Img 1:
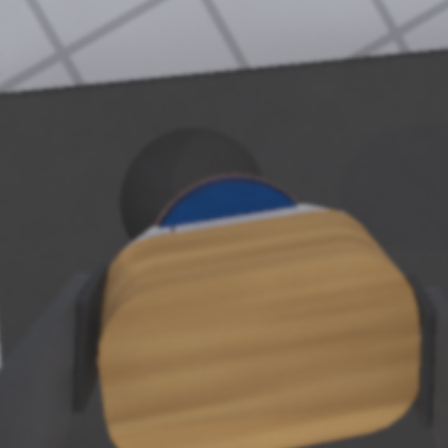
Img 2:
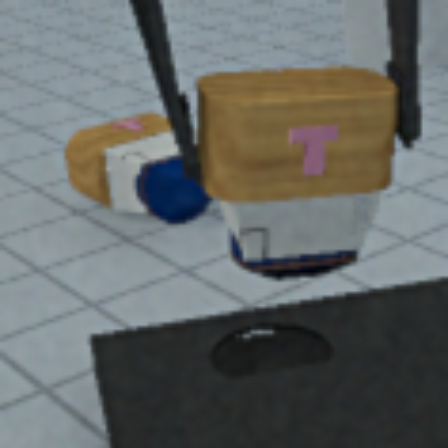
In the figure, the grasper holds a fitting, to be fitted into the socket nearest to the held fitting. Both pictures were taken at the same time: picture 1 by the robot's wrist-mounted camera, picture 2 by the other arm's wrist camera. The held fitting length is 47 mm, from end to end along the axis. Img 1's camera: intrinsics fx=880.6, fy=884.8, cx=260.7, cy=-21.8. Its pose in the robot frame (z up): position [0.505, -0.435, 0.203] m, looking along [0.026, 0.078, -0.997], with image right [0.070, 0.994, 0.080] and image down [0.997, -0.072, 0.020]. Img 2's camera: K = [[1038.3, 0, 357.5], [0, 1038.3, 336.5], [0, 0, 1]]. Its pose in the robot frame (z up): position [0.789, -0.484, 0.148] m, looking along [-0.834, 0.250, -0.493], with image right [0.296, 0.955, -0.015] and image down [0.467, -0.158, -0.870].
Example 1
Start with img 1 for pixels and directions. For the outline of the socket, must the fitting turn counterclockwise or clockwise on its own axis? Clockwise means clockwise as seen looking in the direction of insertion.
clockwise
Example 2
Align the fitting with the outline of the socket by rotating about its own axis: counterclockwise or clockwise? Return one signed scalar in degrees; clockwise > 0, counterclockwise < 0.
2
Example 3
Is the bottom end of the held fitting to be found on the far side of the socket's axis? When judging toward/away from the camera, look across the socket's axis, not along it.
yes
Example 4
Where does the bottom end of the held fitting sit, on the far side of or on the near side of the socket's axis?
far side
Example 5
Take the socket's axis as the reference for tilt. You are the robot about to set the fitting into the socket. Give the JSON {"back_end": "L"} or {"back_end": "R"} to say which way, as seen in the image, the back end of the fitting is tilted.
{"back_end": "R"}
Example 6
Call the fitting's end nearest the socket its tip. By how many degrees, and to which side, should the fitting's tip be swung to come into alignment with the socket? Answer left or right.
4 degrees, right
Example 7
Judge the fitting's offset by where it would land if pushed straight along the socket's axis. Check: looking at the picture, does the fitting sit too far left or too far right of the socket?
Too far right
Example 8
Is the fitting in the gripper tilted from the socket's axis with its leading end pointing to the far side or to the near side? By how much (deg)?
1° to the near side
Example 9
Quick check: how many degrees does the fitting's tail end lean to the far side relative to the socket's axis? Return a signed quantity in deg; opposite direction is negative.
1
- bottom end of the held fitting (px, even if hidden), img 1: (229, 249)
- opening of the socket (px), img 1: (193, 200)
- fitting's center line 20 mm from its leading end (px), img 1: (241, 288)
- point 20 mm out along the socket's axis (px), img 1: (193, 228)
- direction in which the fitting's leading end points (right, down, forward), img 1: [-0.14, -0.03, 0.99]
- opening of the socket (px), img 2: (271, 352)
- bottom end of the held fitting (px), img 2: (294, 271)
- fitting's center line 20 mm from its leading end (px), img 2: (295, 196)
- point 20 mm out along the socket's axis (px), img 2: (266, 284)
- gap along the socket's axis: 24.3 mm
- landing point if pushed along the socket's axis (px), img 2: (298, 355)
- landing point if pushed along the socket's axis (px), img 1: (224, 213)
